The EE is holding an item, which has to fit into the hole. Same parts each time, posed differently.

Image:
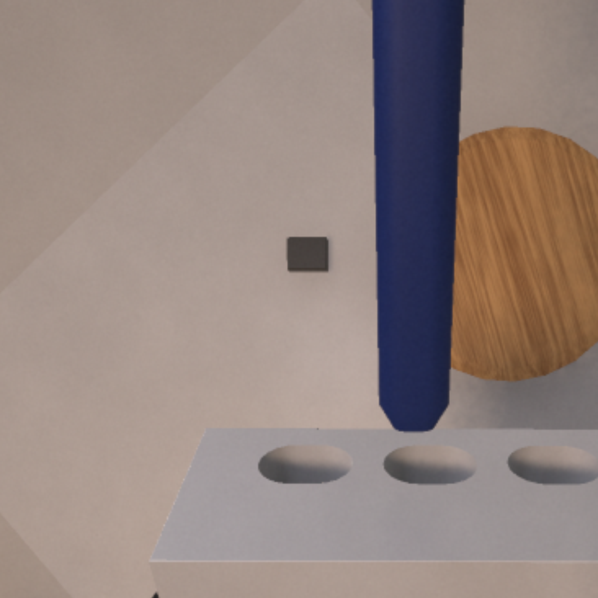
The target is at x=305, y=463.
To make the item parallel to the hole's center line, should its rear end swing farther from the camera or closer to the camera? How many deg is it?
Closer, 7°
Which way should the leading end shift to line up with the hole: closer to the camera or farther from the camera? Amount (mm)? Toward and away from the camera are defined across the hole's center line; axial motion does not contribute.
Farther, 2 mm

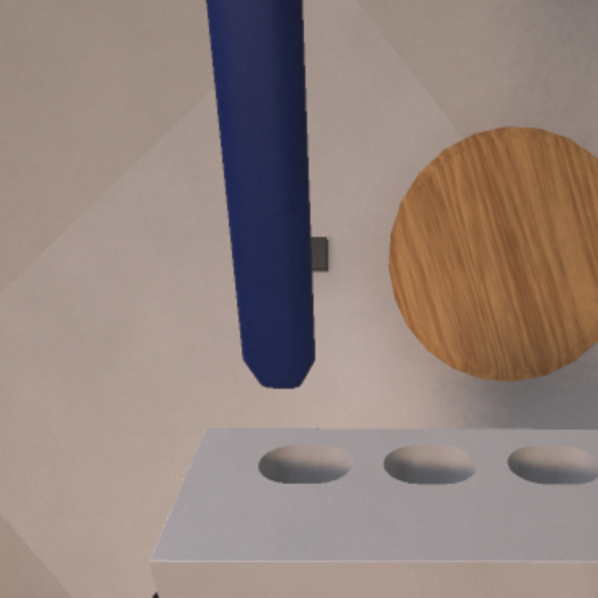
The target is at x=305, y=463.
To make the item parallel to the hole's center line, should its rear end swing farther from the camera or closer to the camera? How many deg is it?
Closer, 1°
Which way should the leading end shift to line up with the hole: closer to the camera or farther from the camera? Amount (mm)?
Closer, 1 mm

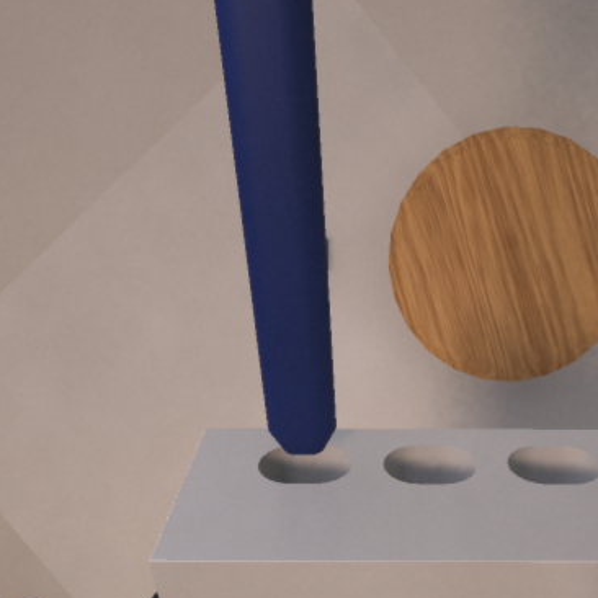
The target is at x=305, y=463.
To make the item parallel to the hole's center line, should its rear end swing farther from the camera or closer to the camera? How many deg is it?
0°
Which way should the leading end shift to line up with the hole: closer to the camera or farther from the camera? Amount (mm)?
0 mm

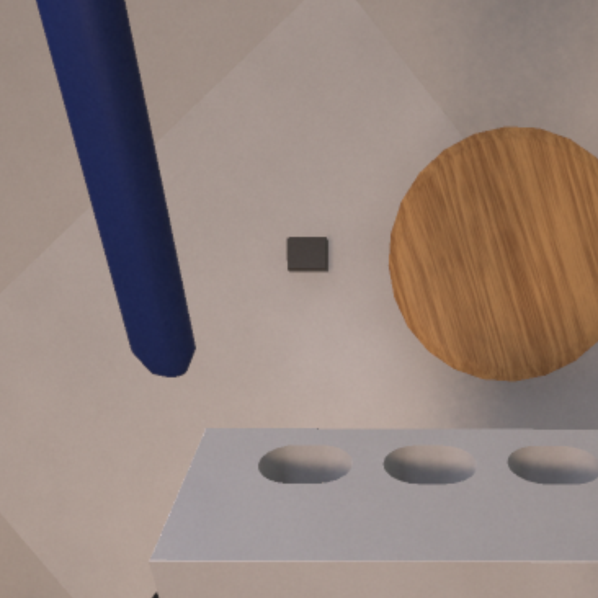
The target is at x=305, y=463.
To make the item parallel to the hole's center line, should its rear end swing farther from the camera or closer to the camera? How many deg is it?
Farther, 3°
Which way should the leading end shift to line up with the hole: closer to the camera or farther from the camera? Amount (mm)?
Closer, 17 mm

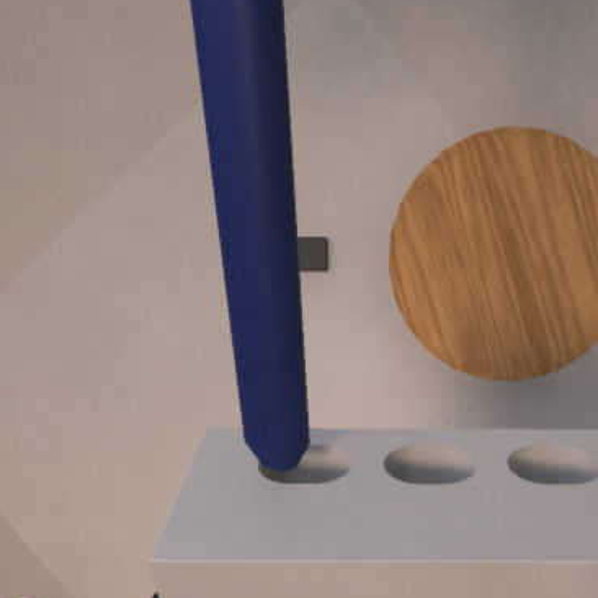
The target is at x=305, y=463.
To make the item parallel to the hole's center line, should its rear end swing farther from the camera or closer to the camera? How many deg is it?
Closer, 2°
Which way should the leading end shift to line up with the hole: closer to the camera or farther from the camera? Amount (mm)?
Farther, 3 mm

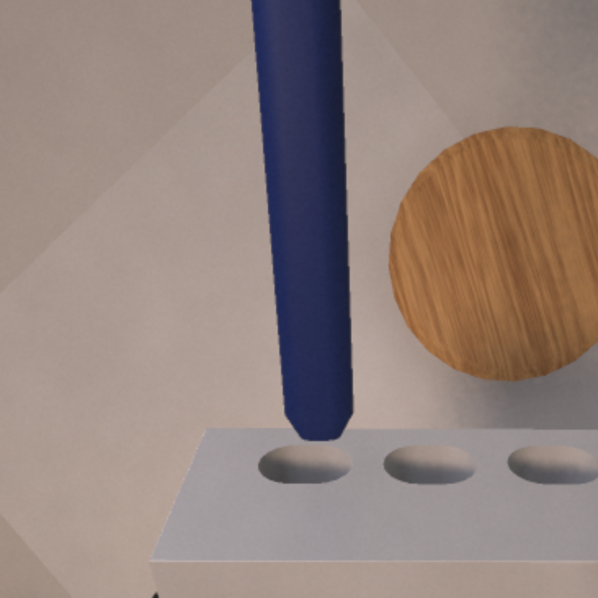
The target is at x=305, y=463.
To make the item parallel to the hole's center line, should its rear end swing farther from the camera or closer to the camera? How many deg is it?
Closer, 10°
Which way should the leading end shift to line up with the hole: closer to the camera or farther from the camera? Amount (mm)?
0 mm
